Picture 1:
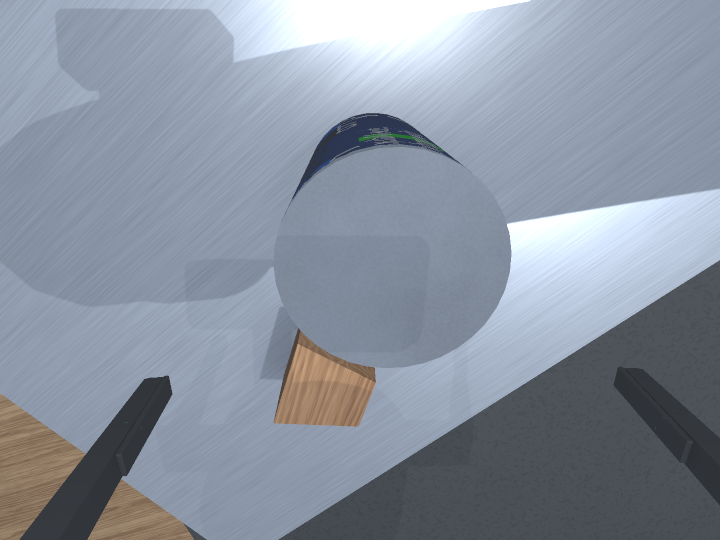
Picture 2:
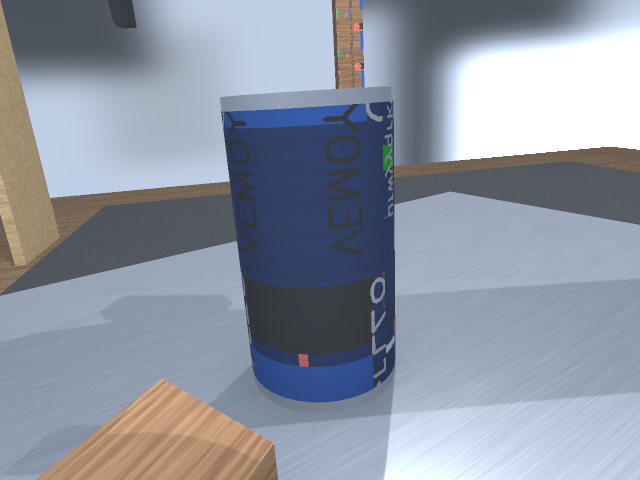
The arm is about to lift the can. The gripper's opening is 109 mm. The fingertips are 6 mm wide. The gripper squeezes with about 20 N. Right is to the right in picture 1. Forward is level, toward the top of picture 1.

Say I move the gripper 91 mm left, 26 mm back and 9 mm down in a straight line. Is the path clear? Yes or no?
Yes
